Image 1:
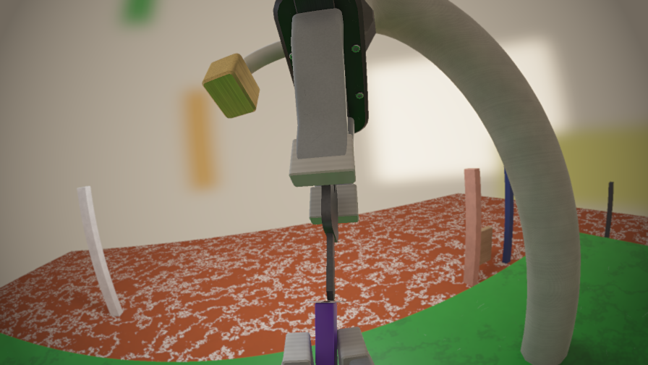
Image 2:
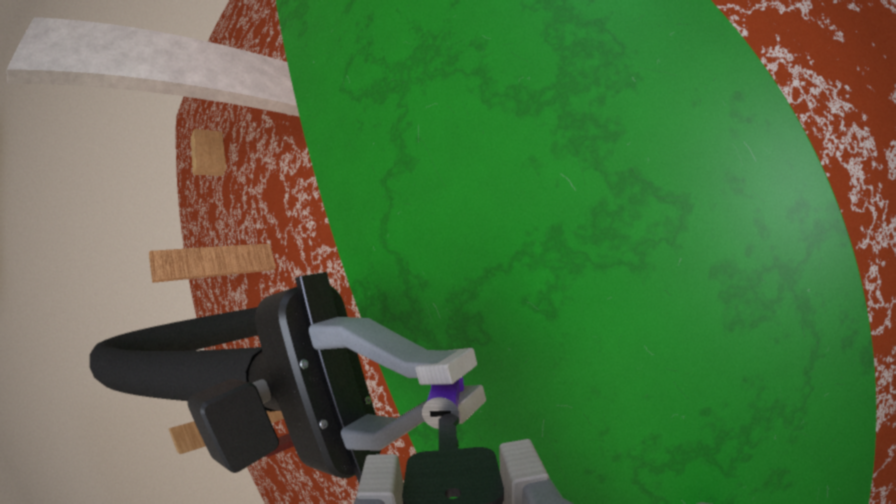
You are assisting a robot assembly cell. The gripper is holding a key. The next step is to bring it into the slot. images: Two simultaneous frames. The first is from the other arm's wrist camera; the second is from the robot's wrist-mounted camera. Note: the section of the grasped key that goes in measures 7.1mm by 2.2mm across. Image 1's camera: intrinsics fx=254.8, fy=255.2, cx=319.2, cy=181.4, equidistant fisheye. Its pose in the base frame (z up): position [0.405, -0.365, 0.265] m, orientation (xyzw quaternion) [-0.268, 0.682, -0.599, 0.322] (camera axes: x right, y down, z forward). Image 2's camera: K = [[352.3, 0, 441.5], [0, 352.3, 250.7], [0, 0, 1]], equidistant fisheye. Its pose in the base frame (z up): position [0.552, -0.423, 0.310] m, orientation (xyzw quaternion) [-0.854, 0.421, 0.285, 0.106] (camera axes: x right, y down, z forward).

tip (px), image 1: (330, 300)
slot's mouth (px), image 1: (326, 301)
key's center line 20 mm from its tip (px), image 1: (330, 244)
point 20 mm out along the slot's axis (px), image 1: (325, 242)
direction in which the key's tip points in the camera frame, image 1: [-0.01, 0.86, -0.51]
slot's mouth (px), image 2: (440, 413)
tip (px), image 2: (449, 416)
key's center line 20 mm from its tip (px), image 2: (450, 447)
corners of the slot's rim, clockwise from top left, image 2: (429, 410), (450, 410), (451, 416), (430, 416)
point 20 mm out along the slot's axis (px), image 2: (433, 444)
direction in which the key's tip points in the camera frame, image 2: [-0.01, -0.05, 1.00]
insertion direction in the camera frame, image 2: [0.10, -0.05, 0.99]
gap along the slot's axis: 0 mm
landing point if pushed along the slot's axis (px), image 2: (449, 416)
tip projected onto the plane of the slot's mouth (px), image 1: (330, 301)
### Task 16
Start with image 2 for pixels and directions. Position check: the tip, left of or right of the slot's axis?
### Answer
right
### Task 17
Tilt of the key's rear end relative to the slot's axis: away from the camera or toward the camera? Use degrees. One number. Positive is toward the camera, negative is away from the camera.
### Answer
1
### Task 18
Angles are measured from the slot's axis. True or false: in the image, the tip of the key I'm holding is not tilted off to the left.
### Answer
False
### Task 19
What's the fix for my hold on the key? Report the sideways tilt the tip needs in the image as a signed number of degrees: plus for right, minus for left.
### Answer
6°
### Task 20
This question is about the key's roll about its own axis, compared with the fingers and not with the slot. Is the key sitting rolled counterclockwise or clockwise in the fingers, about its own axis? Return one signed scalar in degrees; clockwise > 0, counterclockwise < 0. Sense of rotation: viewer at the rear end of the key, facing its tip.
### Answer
0
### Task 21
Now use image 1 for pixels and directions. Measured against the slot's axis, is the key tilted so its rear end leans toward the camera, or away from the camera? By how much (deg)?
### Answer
6° away
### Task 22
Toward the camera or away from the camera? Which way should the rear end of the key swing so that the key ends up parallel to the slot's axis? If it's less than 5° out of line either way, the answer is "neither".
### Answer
toward
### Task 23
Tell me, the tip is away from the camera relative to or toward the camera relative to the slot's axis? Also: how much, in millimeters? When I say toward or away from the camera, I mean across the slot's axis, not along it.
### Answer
3 mm away
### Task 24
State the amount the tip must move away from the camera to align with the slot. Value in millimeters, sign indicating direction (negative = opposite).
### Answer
-3
